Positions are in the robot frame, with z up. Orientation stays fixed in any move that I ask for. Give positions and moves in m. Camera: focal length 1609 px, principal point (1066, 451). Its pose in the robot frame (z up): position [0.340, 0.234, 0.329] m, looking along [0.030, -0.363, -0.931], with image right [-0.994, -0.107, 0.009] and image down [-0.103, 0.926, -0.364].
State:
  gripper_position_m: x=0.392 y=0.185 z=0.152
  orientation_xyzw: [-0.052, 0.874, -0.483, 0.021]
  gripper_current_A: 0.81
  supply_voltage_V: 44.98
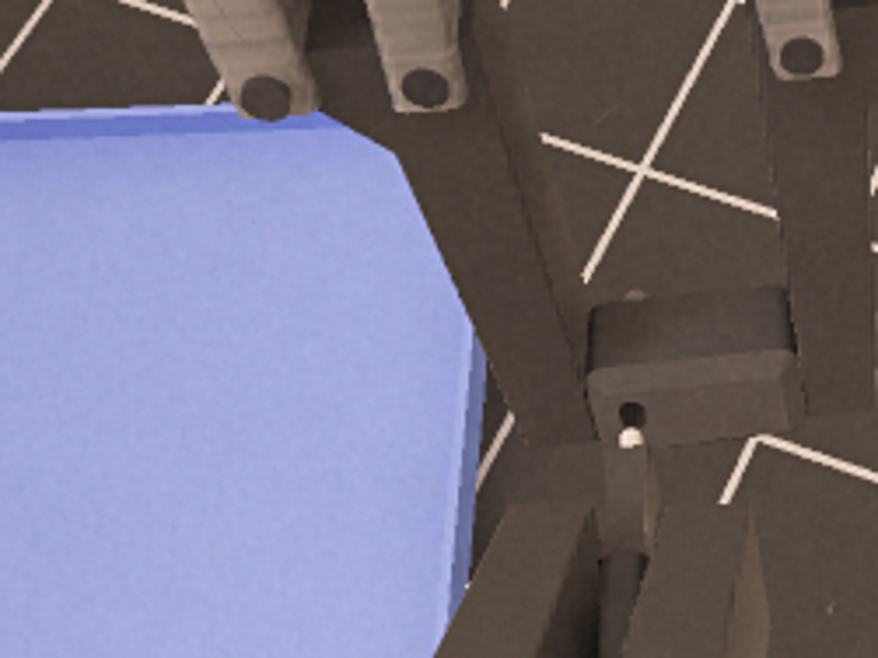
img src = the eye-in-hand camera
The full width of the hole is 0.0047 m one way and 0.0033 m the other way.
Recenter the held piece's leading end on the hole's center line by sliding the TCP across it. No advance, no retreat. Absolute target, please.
x=0.392 y=0.185 z=0.152
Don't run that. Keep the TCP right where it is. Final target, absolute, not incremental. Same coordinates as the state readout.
x=0.392 y=0.185 z=0.152
